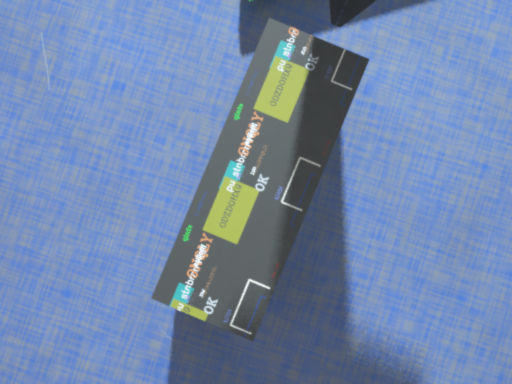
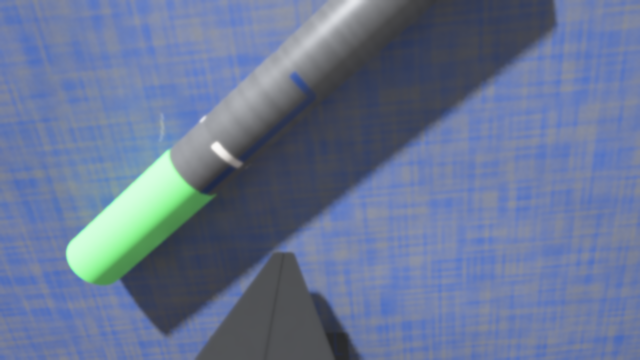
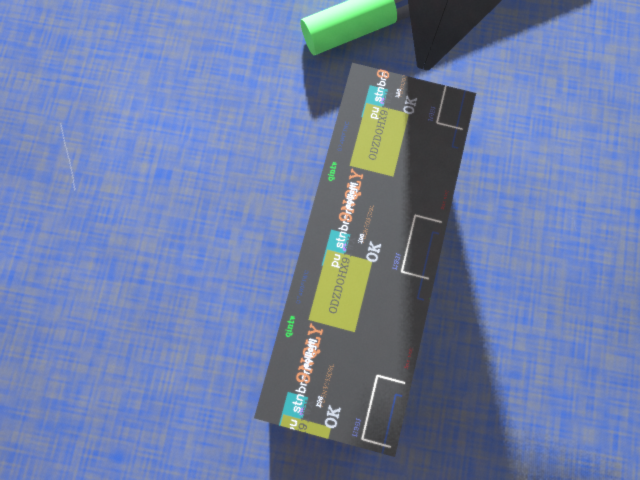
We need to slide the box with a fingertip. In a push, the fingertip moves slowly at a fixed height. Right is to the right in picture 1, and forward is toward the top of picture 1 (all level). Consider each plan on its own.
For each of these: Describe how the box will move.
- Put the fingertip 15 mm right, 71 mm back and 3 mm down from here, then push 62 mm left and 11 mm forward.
It slides, and turns counterclockwise by about 40° (seen from above).
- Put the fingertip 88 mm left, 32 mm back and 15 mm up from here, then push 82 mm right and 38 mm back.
It slides, and turns clockwise by about 45° (seen from above).
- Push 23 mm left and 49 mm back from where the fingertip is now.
It slides along with almost no turn.
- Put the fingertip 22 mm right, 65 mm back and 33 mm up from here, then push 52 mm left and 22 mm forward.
It slides, and turns counterclockwise by about 25° (seen from above).
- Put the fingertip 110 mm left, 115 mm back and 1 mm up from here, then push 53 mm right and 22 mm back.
It slides, and turns counterclockwise by about 25° (seen from above).
